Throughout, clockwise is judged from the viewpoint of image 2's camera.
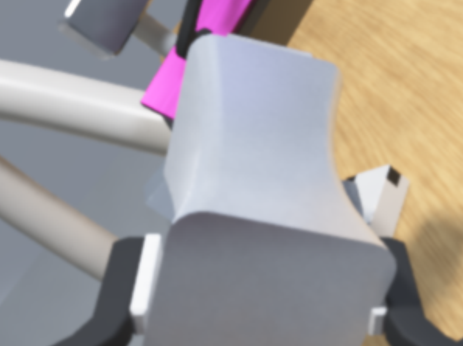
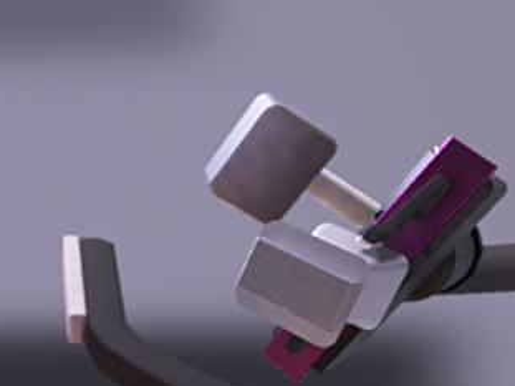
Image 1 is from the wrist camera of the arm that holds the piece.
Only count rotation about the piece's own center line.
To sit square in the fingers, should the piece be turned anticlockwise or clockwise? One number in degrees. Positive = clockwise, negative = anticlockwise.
14.5
